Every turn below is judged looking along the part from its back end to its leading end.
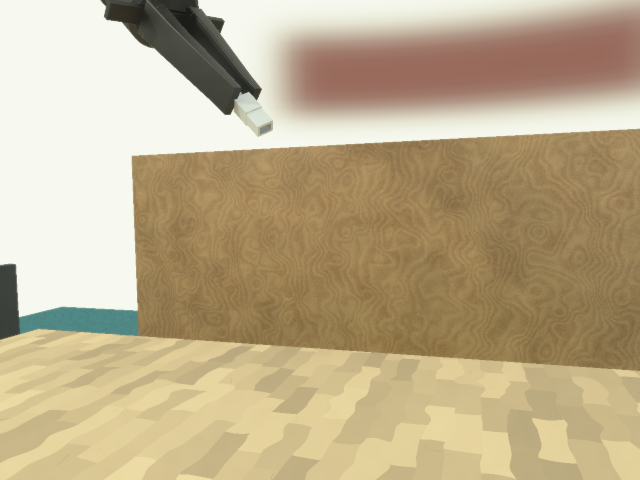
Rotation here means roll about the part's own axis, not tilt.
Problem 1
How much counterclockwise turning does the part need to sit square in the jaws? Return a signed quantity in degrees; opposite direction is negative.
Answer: 26
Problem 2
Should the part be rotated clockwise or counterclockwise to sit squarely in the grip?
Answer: Counterclockwise
